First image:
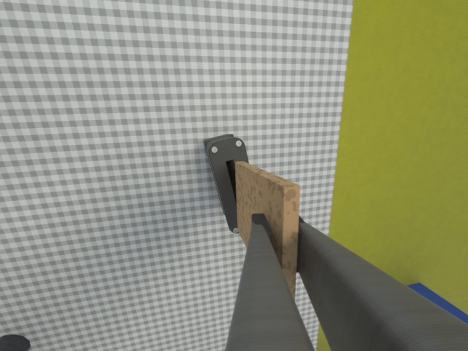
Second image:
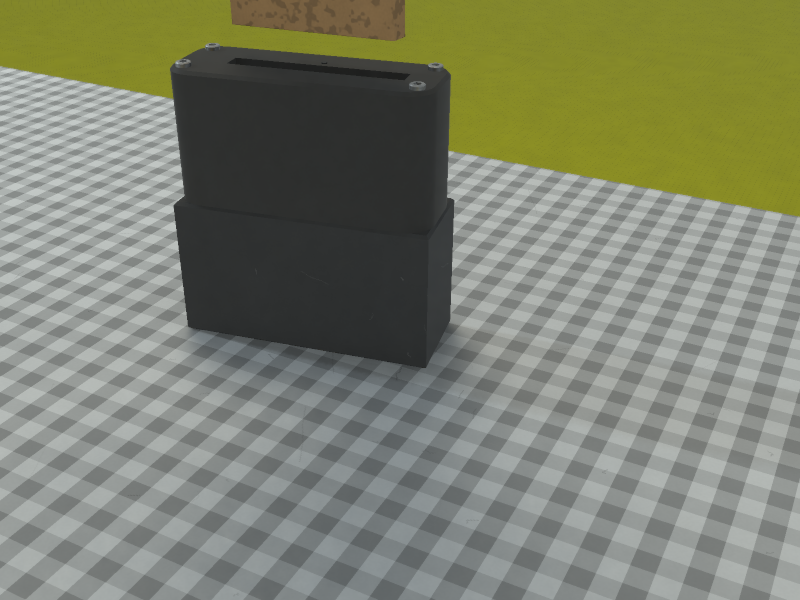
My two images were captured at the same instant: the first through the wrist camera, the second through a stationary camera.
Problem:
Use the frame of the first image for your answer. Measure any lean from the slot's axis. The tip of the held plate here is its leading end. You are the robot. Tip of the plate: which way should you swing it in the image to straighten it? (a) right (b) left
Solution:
a
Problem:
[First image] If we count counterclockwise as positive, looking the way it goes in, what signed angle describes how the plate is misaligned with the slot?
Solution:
-11°
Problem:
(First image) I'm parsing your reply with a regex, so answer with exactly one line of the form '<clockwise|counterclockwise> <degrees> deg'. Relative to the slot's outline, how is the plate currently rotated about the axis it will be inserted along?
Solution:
clockwise 11 deg
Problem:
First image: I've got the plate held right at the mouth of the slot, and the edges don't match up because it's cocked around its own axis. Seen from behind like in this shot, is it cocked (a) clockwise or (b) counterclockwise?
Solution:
a
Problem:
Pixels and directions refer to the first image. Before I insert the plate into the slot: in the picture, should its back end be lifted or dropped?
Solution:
Dropped
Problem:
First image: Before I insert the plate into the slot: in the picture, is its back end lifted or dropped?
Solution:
Lifted
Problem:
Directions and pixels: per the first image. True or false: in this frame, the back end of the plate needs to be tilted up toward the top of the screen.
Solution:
False
